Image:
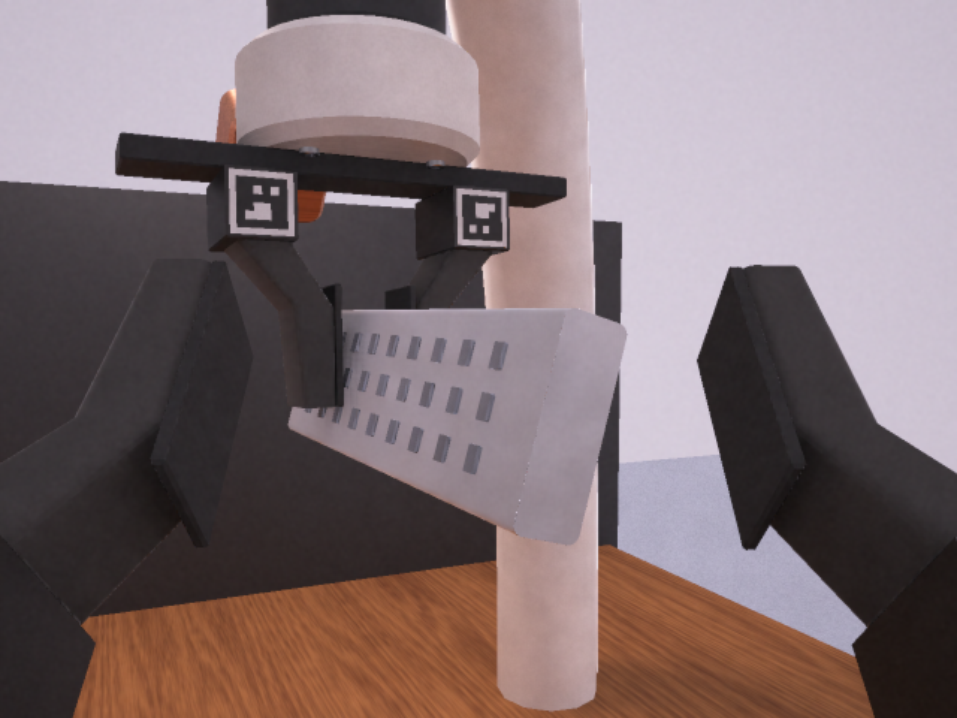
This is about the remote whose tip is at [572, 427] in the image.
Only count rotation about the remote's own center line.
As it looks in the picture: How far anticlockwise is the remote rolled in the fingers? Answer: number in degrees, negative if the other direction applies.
-15.8

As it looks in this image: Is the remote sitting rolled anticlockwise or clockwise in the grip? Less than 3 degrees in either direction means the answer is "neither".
clockwise
